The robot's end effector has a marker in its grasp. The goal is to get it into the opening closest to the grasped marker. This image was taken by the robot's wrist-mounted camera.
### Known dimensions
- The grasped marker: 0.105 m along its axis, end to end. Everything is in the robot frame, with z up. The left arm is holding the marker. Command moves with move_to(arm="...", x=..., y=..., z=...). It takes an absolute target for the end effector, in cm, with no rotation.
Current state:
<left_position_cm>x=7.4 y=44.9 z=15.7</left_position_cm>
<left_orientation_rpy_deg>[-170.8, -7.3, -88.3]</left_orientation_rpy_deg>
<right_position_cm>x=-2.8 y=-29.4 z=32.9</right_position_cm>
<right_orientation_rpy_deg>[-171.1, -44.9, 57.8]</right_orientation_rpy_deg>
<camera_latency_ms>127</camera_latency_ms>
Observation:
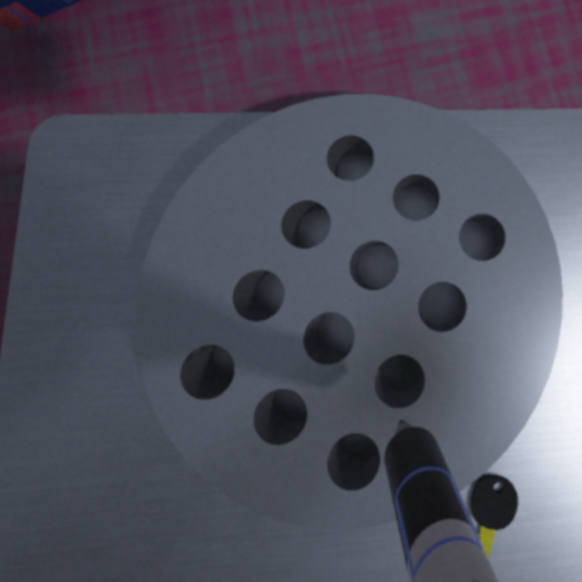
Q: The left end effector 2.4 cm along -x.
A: move_to(arm="left", x=5.0, y=44.9, z=15.7)
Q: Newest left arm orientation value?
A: [-170.8, -7.3, -88.3]
